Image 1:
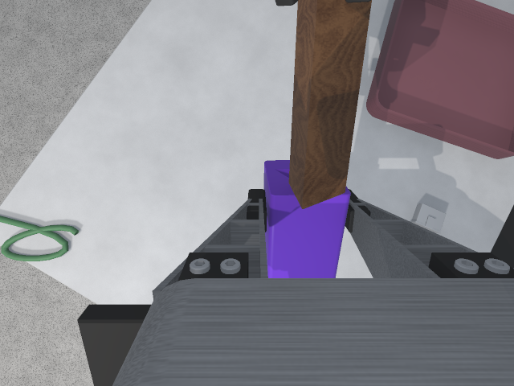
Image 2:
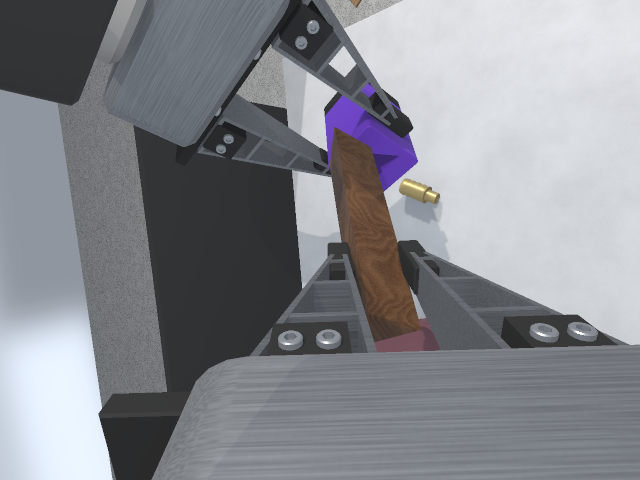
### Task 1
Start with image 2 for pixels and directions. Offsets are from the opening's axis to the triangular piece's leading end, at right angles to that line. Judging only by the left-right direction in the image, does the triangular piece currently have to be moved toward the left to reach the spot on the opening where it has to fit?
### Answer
No
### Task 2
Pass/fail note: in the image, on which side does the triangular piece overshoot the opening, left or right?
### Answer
Left
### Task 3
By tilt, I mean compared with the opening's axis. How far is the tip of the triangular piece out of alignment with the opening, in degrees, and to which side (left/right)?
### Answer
2 degrees, left
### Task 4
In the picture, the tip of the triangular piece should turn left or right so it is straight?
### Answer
right
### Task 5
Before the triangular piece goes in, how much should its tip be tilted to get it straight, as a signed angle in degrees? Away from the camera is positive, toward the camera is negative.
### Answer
+2°
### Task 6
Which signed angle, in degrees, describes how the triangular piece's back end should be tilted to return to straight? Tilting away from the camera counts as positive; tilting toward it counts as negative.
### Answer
-2°
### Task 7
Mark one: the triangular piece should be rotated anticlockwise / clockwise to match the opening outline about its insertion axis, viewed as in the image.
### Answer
anticlockwise
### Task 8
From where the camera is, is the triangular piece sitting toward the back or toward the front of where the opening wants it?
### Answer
front
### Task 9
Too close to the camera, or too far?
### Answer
Too close.
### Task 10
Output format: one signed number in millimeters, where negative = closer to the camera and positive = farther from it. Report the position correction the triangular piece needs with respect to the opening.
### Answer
18.3
